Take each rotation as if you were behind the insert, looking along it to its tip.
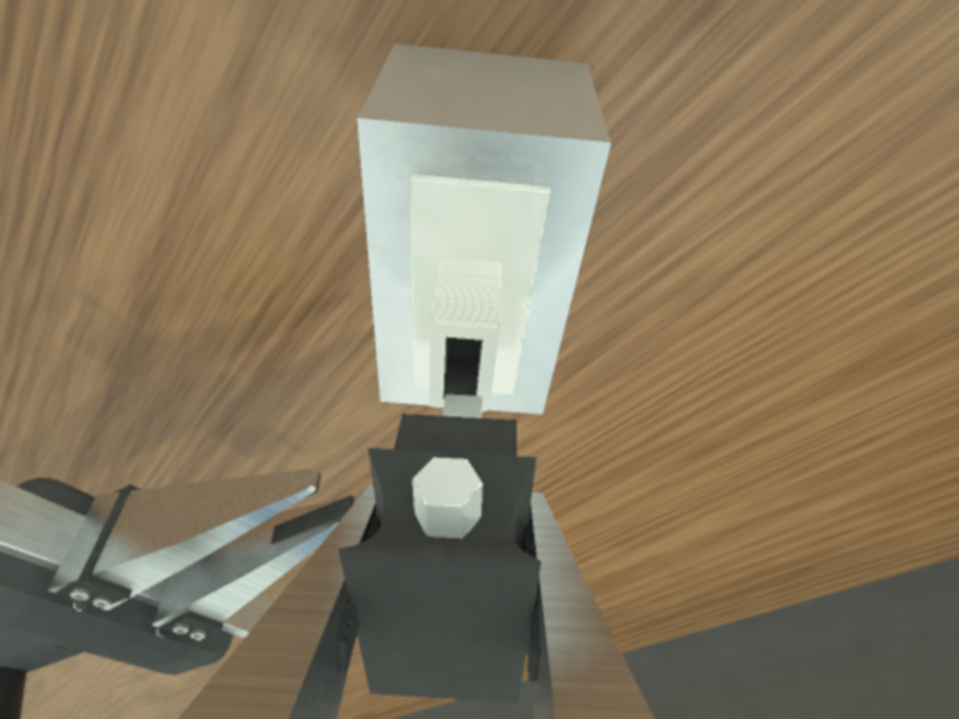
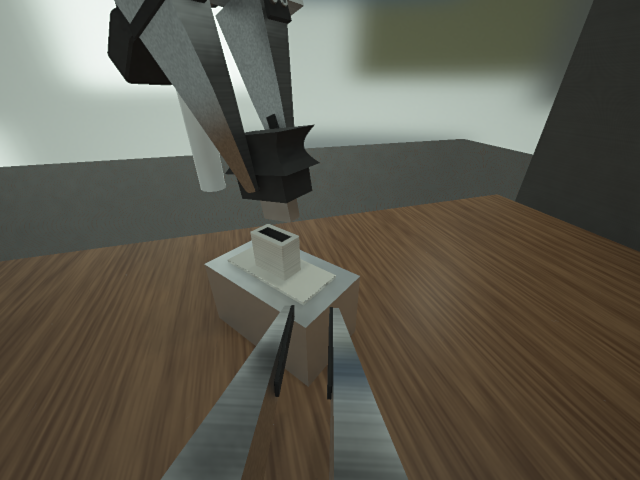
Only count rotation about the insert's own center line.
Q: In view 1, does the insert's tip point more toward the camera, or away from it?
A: Away

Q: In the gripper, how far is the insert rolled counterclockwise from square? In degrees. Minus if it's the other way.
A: 0
